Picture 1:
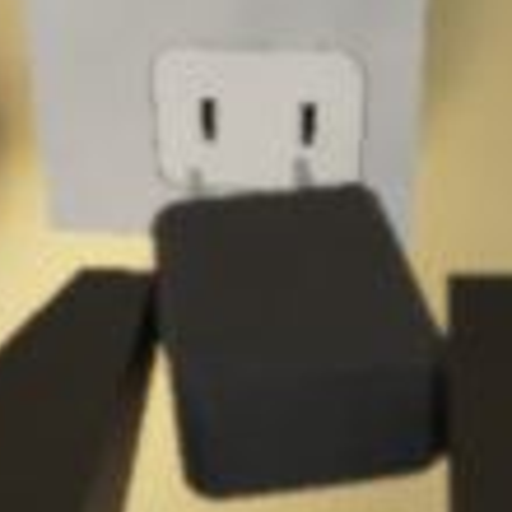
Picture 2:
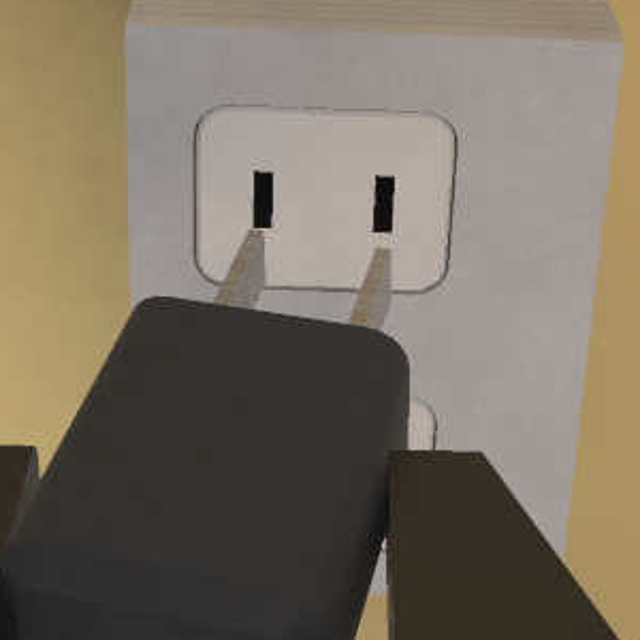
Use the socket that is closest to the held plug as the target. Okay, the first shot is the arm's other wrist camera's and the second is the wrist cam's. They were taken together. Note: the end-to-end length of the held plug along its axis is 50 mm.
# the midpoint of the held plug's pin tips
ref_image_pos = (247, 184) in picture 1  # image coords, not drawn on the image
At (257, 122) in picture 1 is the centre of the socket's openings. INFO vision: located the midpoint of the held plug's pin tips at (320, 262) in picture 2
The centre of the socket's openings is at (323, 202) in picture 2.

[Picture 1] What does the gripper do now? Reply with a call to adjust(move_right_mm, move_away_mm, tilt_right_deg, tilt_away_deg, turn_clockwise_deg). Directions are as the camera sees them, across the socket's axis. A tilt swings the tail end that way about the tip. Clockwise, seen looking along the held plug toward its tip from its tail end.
adjust(-0.2, -0.6, -12, 9, 2)

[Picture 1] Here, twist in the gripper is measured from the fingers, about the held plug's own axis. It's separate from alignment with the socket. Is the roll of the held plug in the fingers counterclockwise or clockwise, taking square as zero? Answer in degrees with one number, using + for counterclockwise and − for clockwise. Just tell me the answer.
1

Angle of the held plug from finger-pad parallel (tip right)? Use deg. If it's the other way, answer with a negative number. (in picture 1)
-13

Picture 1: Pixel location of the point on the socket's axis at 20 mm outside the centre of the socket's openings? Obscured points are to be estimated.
(241, 212)

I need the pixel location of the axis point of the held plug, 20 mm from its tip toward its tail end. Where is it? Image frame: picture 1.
(271, 268)

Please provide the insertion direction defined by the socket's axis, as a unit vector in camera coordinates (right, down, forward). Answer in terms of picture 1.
[0.03, -0.42, 0.91]

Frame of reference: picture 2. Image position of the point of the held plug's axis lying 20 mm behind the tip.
(264, 399)

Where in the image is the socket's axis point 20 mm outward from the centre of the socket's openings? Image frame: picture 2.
(320, 305)

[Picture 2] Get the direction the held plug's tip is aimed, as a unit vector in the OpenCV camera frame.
[0.26, -0.50, 0.83]

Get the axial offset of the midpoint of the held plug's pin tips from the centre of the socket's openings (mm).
13.3

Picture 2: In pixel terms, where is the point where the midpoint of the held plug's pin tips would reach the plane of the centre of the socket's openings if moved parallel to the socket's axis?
(322, 196)

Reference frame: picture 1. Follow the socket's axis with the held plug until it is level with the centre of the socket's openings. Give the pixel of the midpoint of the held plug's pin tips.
(258, 126)
